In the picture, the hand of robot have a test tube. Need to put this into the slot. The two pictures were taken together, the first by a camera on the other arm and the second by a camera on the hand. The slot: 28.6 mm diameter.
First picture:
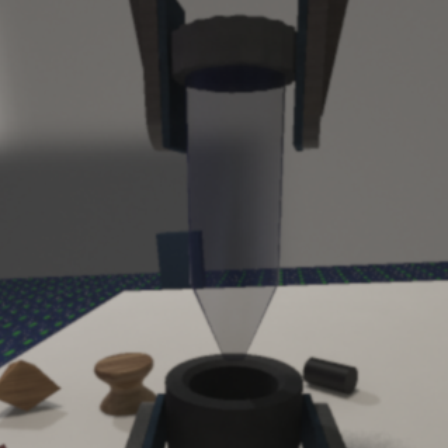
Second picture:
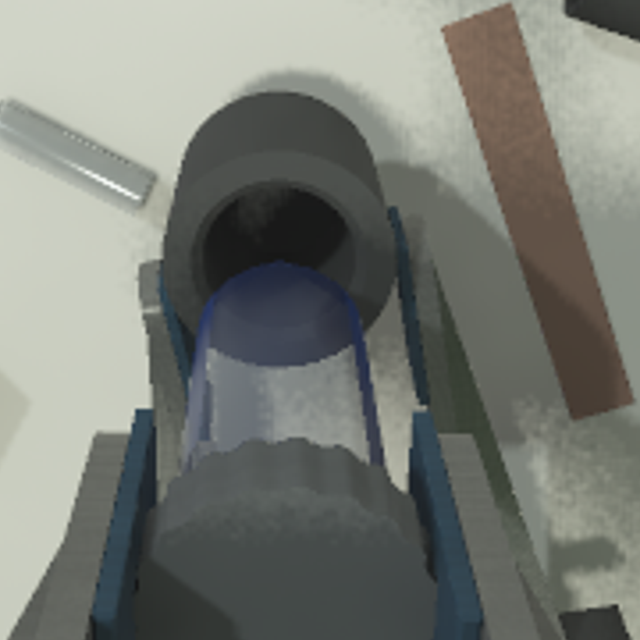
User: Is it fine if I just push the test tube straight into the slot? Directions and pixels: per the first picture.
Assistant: Yes. It's lined up and straight, so guide it straight in.
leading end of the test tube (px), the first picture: (233,357)
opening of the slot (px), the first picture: (233,377)
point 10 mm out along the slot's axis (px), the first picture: (233,347)
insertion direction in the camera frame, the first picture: [0.00, 0.96, 0.27]
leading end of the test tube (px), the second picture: (279,278)
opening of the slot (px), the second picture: (279,263)
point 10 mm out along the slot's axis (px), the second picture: (279,286)
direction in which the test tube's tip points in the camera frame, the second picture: [-0.01, -0.39, 0.92]
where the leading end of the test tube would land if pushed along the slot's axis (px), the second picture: (279,263)
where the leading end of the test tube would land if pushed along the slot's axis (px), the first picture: (233,377)
